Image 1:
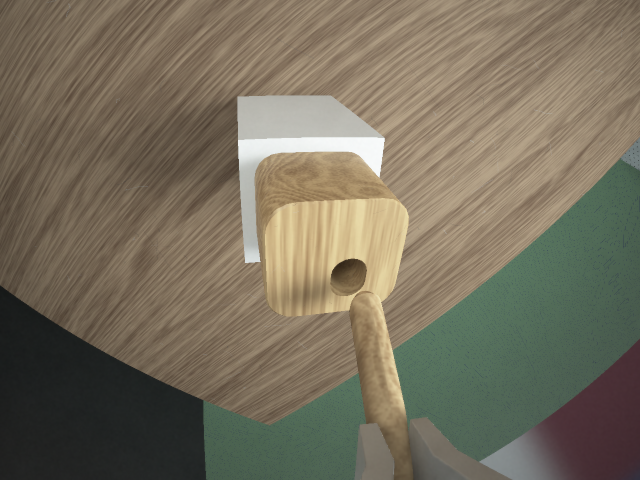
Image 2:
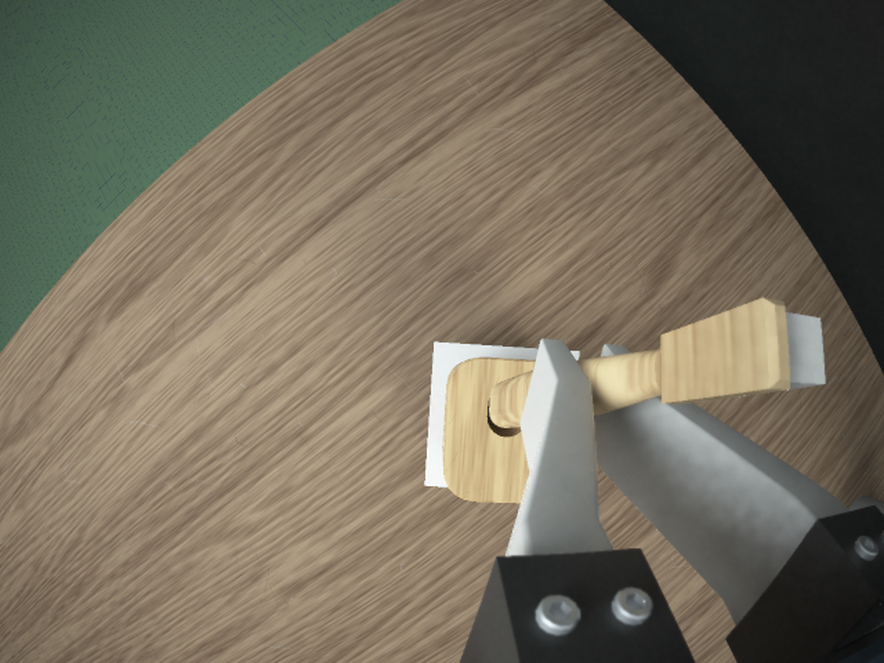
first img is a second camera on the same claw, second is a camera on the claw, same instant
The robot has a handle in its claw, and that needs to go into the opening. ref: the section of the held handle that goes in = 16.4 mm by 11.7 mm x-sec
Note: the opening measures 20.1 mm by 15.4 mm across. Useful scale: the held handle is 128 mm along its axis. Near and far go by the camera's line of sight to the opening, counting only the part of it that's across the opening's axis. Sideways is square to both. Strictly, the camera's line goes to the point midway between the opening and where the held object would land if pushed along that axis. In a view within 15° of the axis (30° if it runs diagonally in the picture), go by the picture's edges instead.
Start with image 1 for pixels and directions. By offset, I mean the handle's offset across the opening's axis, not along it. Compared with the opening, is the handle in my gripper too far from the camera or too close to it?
It's too far from the camera.

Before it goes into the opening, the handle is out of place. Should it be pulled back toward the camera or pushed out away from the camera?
Pulled back

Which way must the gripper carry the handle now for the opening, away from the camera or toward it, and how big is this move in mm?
Toward the camera, 4.0 mm.

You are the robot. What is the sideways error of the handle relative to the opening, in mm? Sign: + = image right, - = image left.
+2.0 mm

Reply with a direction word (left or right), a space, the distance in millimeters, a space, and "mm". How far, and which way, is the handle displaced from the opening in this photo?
right 2.0 mm

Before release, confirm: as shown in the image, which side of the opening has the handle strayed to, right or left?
Right

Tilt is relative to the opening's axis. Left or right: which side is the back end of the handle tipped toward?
Left

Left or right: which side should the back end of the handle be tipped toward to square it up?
Right

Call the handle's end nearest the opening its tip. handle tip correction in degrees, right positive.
-10

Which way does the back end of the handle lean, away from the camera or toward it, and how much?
Away from the camera, 4 degrees.

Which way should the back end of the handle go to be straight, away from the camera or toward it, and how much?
Toward the camera, 4 degrees.

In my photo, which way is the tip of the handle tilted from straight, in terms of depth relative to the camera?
Toward the camera
